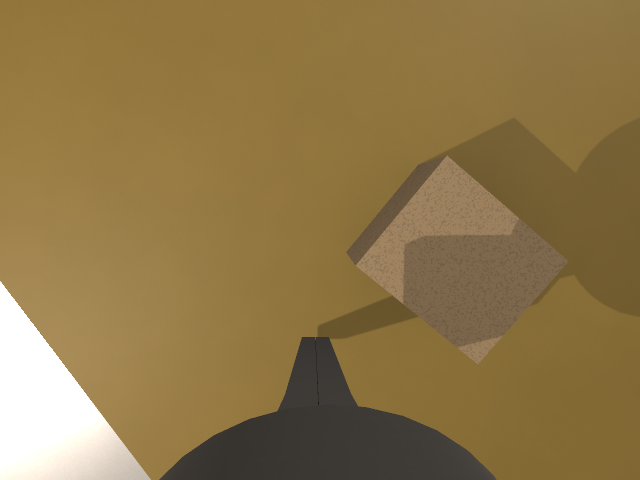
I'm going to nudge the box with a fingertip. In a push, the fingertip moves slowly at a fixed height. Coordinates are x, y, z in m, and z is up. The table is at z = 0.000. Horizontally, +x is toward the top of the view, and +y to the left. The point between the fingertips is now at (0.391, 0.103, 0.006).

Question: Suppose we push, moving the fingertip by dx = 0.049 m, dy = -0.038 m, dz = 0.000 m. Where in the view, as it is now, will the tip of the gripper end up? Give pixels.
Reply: (398, 238)

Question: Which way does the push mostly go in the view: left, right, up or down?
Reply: up

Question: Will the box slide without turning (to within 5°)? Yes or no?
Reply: No
